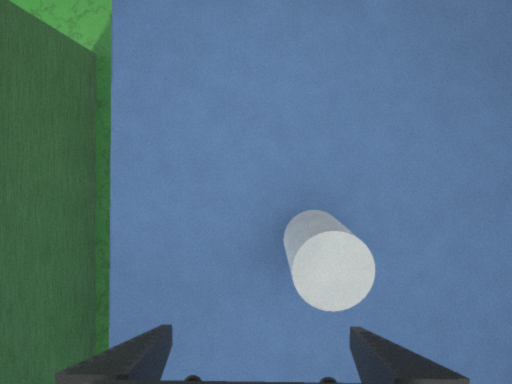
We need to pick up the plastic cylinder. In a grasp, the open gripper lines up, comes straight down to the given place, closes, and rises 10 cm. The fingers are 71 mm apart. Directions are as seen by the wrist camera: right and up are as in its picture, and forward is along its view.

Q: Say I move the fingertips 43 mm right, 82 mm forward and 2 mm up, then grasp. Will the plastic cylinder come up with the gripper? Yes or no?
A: Yes

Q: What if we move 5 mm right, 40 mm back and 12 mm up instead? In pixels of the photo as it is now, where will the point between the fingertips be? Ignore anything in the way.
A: (281, 351)

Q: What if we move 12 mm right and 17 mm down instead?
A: (289, 378)

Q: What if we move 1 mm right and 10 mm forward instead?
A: (262, 325)
